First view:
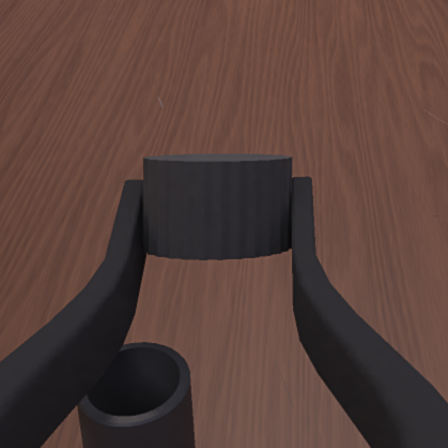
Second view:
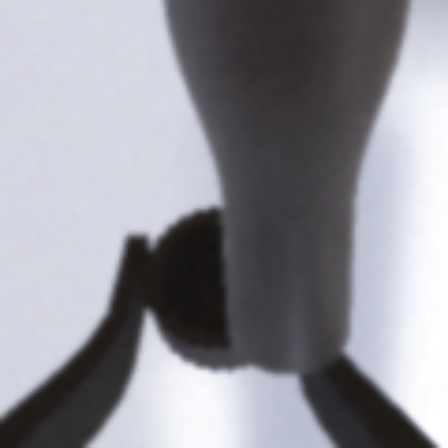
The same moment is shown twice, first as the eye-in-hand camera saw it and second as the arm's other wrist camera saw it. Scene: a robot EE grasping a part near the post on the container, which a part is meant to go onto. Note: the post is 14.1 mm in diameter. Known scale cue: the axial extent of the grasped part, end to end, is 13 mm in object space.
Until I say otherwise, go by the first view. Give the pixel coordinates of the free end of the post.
x=133, y=380

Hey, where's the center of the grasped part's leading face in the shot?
x=217, y=247

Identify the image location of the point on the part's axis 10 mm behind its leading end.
x=218, y=175

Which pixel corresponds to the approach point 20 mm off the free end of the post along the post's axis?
x=119, y=248

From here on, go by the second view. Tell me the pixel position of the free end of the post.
x=290, y=329

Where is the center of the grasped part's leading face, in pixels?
x=218, y=274

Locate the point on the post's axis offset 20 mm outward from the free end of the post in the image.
x=291, y=439

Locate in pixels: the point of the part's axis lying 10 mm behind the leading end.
x=222, y=297

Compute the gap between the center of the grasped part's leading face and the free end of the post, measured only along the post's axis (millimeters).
7 mm

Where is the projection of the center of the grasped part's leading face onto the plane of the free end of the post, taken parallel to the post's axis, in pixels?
x=216, y=234

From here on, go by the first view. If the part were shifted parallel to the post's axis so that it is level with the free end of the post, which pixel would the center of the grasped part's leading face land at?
x=219, y=288

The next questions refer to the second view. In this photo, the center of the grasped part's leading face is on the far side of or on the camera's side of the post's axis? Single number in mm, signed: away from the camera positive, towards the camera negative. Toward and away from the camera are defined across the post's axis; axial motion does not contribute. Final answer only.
18

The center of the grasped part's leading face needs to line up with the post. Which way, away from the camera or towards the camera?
towards

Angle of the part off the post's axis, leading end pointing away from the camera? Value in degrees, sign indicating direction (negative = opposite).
-28

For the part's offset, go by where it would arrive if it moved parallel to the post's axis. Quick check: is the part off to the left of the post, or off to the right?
It's off to the left.

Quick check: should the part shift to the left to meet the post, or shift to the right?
It should shift to the right.

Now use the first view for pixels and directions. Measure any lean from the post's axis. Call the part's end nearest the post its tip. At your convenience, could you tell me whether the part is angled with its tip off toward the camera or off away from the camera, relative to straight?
Toward

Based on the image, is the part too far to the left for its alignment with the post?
No

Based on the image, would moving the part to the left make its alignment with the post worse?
No
